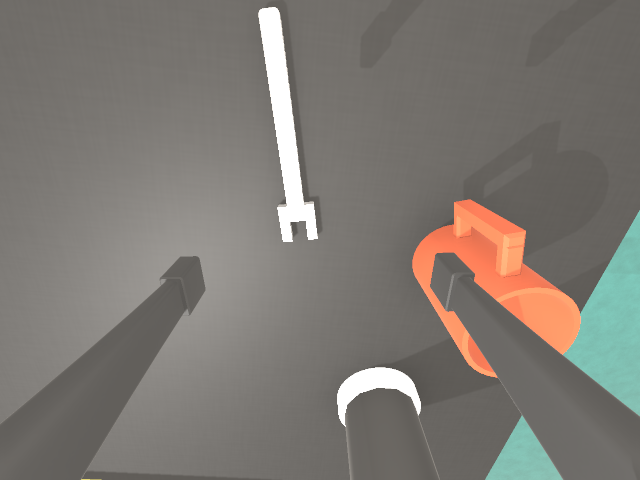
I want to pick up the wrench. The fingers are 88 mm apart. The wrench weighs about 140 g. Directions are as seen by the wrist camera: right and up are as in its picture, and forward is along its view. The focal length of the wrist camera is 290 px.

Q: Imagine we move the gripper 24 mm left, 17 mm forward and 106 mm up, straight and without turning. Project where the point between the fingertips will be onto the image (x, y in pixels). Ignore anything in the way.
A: (263, 27)

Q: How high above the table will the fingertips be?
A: 75 mm

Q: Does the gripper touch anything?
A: No.
